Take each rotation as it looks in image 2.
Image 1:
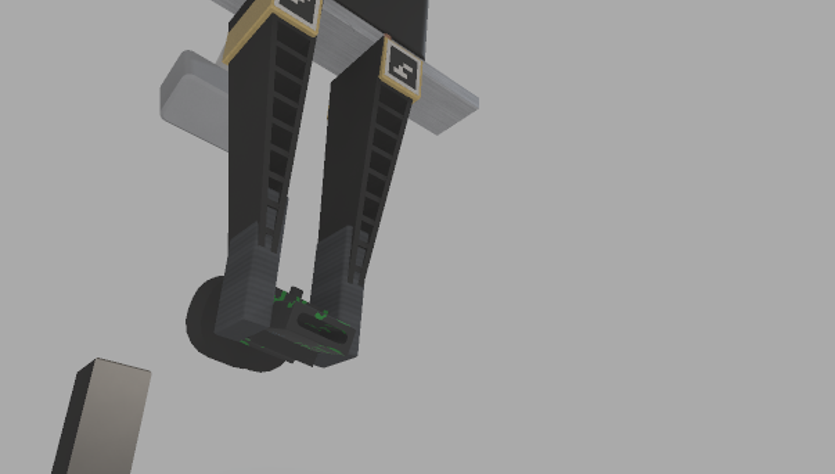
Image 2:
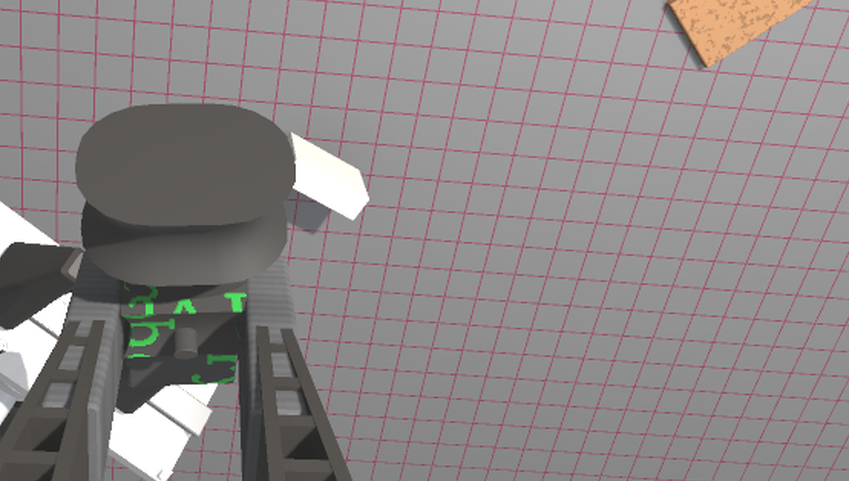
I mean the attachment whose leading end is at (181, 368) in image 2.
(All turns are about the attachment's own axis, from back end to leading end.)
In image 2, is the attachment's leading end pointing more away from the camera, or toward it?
Away
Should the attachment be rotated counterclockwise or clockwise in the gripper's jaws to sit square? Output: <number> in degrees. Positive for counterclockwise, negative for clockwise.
-5
